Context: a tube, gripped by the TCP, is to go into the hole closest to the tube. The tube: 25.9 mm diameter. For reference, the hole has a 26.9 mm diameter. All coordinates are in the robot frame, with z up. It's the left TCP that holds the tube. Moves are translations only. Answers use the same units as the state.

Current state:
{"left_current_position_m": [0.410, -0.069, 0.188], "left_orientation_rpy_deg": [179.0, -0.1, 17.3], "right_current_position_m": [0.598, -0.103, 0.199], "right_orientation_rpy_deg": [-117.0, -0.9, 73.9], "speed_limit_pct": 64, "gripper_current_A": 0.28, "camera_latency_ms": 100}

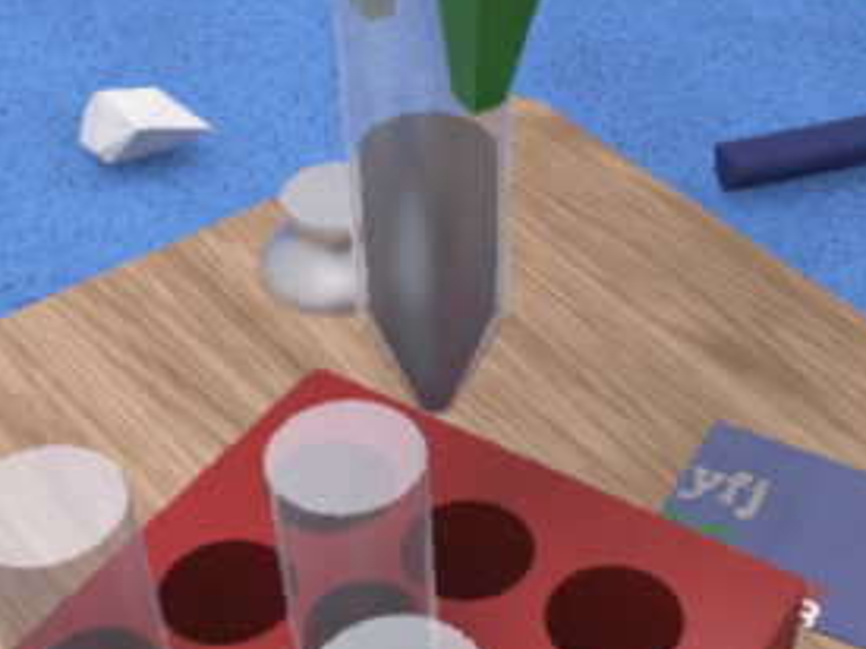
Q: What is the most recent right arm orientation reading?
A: [-117.0, -0.9, 73.9]

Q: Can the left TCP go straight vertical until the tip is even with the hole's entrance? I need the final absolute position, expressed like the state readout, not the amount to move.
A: [0.410, -0.069, 0.153]

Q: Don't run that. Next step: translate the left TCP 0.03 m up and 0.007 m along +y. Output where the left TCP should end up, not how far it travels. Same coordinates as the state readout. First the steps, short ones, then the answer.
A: Now at [0.410, -0.069, 0.188]
Move by [0.000, 0.007, 0.030]
x: 0.410 + 0.000 = 0.410
y: -0.069 + 0.007 = -0.062
z: 0.188 + 0.030 = 0.218
Answer: [0.410, -0.062, 0.218]
